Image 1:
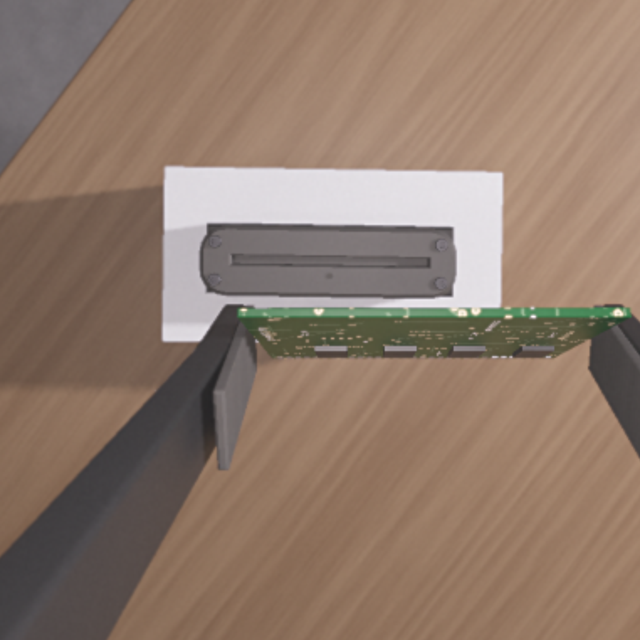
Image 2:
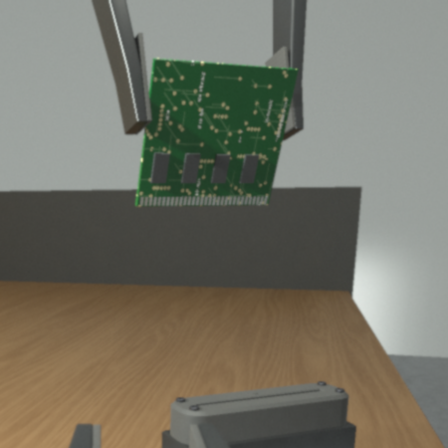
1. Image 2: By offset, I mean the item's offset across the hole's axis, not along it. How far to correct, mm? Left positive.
-27.8 mm
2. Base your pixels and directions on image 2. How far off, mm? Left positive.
27.8 mm
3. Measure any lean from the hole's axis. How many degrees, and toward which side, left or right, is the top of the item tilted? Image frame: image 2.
9 degrees, right
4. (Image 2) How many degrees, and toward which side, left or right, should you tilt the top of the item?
9 degrees, left
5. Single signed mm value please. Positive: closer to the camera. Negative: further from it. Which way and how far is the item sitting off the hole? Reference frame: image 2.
-2.4
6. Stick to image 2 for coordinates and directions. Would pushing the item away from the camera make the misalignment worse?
Yes
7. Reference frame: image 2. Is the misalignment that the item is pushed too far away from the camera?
Yes
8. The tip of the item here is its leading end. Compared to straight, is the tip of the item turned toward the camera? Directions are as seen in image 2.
No
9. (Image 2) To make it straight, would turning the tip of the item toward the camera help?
Yes
